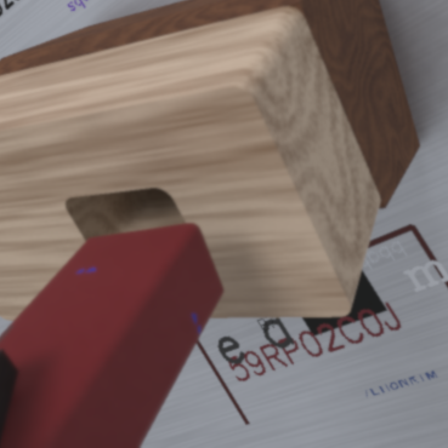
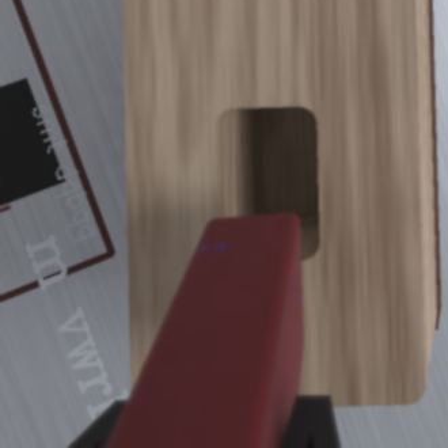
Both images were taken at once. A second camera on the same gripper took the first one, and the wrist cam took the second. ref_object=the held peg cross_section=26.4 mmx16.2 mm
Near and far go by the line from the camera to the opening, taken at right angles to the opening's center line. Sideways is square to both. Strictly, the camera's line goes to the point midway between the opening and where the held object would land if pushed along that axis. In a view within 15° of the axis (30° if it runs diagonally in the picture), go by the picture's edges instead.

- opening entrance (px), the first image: (130, 227)
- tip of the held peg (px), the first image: (153, 266)
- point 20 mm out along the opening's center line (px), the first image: (82, 299)
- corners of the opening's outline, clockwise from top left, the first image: (59, 198), (166, 186), (205, 258), (99, 264)
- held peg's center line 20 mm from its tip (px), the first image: (101, 338)
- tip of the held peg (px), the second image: (255, 287)
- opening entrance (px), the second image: (267, 184)
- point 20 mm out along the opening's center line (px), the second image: (234, 215)
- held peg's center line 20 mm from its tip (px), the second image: (239, 350)
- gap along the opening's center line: 14 mm
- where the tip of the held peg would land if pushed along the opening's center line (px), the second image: (276, 259)
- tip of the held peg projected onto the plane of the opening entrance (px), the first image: (182, 218)

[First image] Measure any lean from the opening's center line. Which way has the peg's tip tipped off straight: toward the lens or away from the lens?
Away from the lens, by 11°.

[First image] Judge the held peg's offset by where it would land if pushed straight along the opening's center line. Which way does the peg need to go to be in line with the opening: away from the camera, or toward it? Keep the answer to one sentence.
It needs to go away from the camera.

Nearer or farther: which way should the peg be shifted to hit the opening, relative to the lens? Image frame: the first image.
Farther

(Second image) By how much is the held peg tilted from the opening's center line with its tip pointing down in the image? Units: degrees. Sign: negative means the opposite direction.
-6
